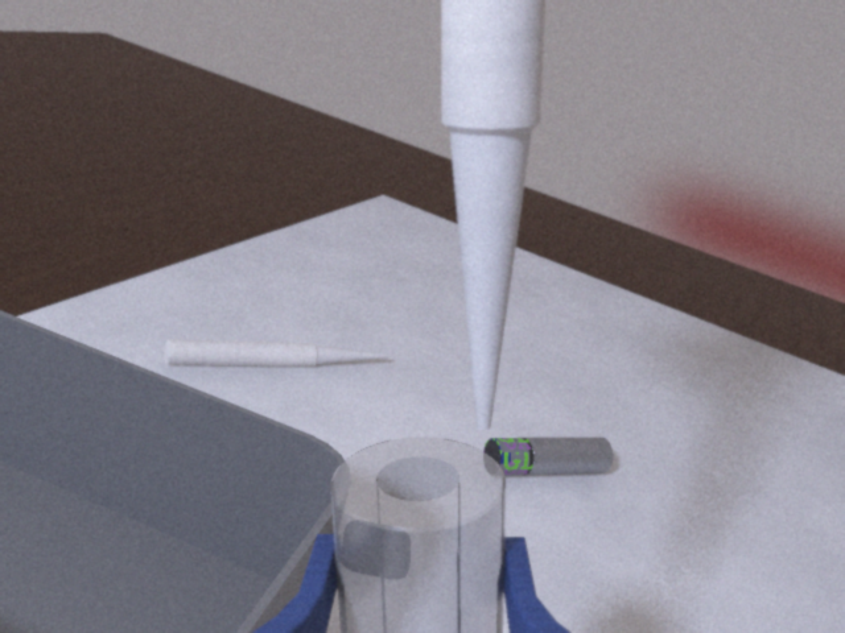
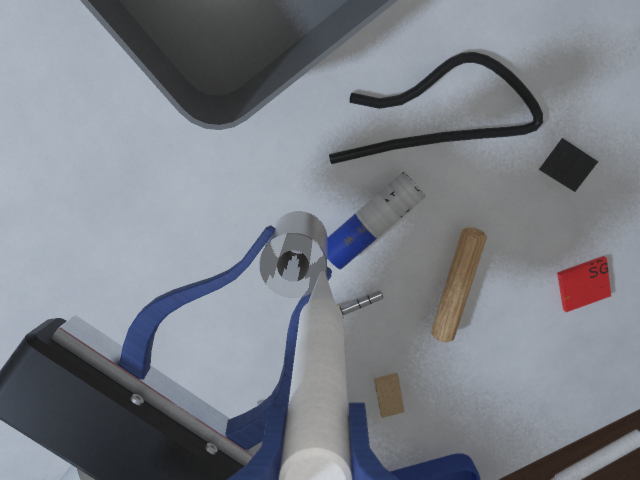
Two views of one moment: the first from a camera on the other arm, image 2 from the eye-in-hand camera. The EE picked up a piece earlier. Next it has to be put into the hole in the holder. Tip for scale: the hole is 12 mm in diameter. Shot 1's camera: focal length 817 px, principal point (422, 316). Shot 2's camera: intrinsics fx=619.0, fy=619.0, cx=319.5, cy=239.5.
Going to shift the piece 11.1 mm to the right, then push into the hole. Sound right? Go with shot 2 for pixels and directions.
No. That move goes the wrong way. Shift the piece 11.1 mm to the left. Then slide it straight in.
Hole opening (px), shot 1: (418, 477)
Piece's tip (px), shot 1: (483, 426)
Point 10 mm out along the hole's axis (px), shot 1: (416, 415)
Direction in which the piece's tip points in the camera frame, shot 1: [0.01, 0.93, 0.36]
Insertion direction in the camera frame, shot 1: [0.02, 0.94, 0.35]
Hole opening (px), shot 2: (293, 266)
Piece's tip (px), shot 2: (322, 274)
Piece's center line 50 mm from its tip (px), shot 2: (320, 326)
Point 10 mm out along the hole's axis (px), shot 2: (291, 273)
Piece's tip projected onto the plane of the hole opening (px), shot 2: (322, 270)
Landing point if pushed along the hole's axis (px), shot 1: (483, 458)
